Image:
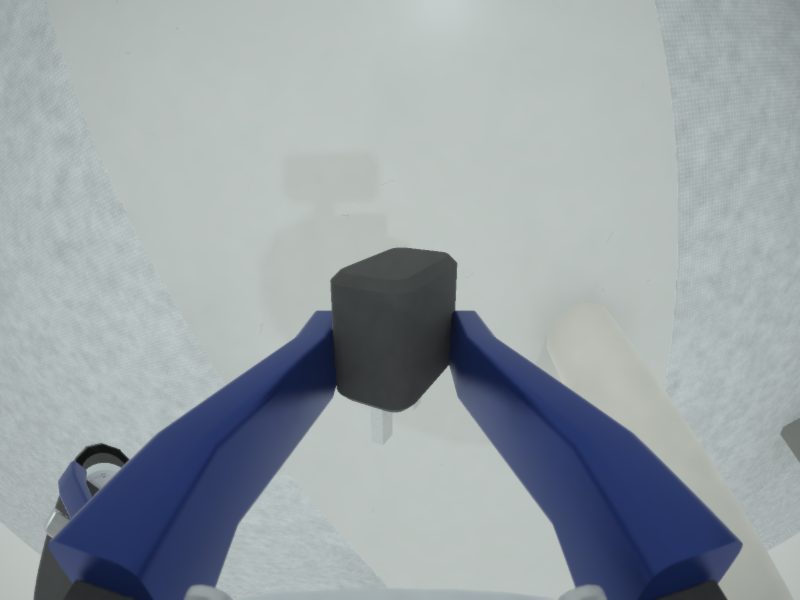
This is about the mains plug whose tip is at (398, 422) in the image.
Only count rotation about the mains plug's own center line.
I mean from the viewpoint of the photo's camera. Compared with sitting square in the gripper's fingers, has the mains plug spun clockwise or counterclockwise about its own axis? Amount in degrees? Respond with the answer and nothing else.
28 degrees clockwise
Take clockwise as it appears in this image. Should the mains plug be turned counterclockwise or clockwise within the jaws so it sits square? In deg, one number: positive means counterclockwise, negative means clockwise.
28
